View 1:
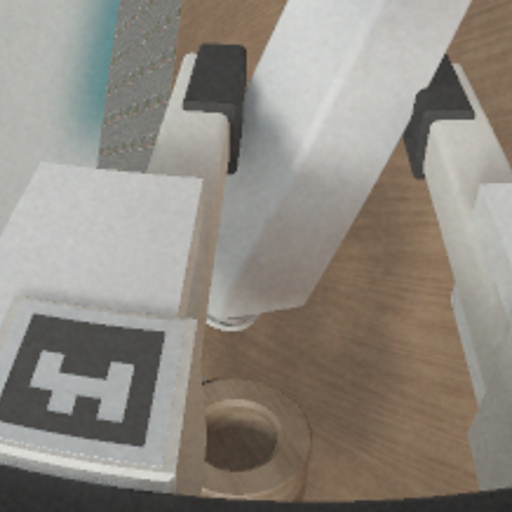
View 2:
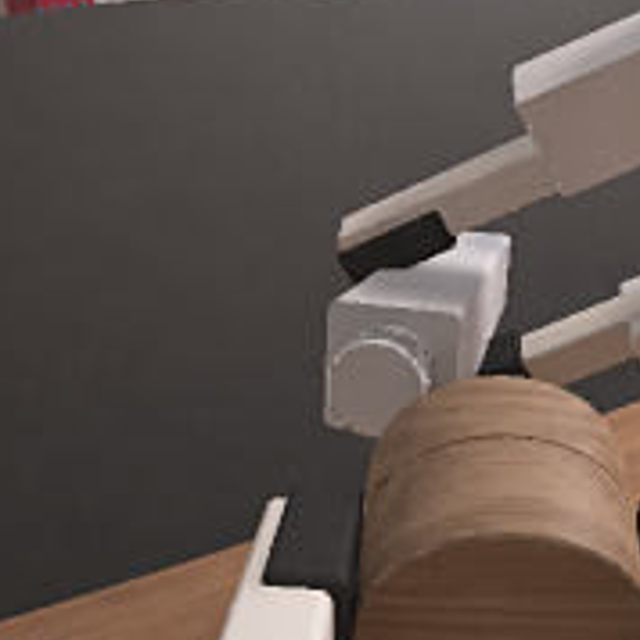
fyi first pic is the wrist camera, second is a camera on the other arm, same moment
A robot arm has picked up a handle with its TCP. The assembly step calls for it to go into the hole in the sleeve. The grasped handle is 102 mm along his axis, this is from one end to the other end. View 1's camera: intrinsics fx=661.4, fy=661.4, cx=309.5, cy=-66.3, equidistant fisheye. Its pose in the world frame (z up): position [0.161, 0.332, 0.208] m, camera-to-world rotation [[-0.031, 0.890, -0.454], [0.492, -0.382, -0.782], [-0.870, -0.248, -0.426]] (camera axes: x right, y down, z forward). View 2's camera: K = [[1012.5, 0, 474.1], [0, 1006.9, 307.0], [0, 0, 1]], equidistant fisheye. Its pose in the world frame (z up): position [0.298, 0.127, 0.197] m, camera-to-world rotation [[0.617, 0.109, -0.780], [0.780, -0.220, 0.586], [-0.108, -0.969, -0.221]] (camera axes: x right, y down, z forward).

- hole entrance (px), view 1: (236, 434)
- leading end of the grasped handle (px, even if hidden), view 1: (222, 303)
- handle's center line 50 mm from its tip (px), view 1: (319, 119)
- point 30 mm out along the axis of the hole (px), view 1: (234, 355)
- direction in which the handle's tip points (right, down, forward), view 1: [-0.39, 0.89, 0.24]
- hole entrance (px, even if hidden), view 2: (496, 478)
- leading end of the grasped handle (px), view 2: (375, 390)
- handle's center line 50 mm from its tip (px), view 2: (433, 315)
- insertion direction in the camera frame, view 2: [0.01, 0.51, -0.86]
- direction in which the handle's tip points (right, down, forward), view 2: [-0.13, 0.22, -0.97]
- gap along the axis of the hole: 25 mm
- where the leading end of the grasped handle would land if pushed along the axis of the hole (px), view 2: (361, 504)
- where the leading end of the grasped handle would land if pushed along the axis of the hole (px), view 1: (224, 372)
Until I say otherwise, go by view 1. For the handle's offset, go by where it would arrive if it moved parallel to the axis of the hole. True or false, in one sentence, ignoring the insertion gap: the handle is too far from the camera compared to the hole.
True, it is too far from the camera.
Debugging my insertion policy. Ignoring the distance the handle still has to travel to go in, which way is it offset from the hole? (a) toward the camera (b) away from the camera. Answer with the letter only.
b
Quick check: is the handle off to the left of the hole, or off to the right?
It's off to the left.
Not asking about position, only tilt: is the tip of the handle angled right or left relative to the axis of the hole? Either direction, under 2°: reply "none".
left
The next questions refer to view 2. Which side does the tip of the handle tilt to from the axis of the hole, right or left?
left
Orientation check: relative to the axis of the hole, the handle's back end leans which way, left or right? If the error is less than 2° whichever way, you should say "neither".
right
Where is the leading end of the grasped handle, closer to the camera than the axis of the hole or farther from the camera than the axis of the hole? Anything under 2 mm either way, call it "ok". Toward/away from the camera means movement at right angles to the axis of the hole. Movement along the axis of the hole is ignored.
farther
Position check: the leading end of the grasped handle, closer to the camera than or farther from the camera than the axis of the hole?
farther
